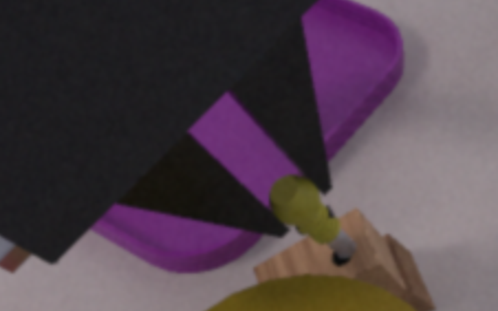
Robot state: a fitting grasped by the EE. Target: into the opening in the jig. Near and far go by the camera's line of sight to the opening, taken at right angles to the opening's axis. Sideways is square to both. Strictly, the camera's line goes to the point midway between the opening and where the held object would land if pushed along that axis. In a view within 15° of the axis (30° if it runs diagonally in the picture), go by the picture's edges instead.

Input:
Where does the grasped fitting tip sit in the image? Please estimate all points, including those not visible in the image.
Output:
(347, 249)
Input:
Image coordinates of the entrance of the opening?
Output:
(341, 255)
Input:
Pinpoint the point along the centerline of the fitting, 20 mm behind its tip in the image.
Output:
(322, 225)
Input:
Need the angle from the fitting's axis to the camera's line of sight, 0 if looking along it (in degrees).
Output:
36
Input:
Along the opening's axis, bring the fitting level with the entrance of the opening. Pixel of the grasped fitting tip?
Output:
(347, 249)
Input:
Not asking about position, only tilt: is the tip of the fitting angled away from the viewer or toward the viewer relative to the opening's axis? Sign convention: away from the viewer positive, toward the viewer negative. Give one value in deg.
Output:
2
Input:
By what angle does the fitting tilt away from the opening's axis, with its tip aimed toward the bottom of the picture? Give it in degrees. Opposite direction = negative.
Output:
-1
